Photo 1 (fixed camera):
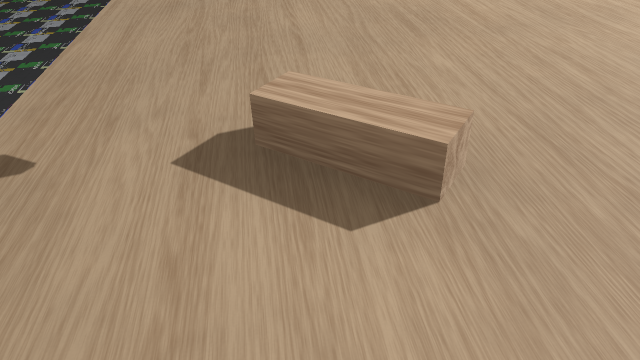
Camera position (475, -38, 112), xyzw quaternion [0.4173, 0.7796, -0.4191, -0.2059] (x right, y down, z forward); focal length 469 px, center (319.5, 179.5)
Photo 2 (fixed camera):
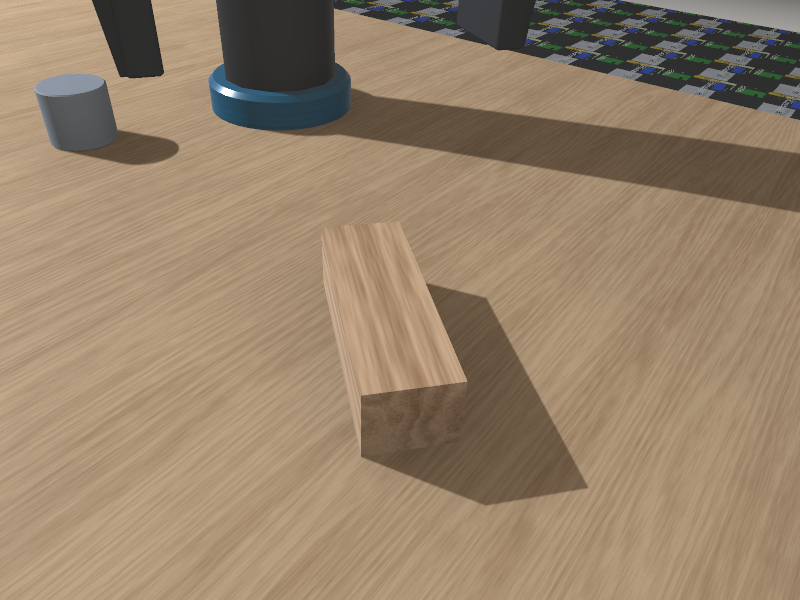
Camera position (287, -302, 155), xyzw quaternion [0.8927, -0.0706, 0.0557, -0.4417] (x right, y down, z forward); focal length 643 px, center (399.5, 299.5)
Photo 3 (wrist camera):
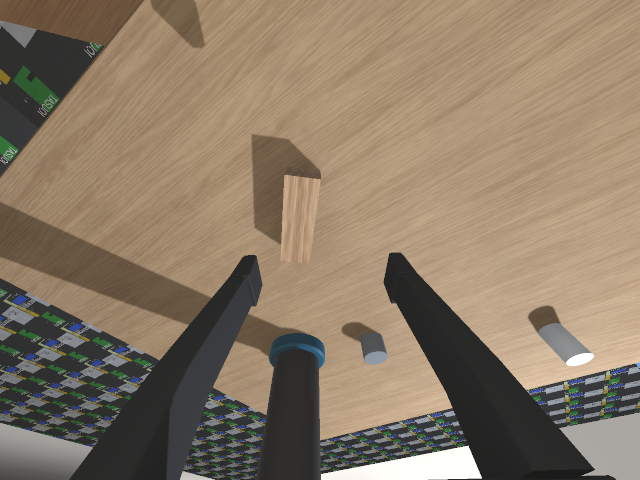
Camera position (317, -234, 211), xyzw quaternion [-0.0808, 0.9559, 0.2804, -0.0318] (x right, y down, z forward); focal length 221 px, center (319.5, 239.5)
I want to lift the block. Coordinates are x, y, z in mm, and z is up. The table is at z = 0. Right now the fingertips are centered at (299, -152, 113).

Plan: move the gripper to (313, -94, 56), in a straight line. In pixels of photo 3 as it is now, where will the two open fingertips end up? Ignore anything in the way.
(255, 275) and (334, 274)

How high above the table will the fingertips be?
56 mm

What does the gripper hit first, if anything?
Nothing

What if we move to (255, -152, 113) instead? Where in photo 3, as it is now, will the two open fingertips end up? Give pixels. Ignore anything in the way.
(333, 279) and (455, 277)

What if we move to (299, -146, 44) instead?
(276, 223) and (362, 222)

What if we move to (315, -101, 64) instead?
(251, 275) and (334, 273)

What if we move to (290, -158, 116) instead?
(275, 268) and (406, 266)
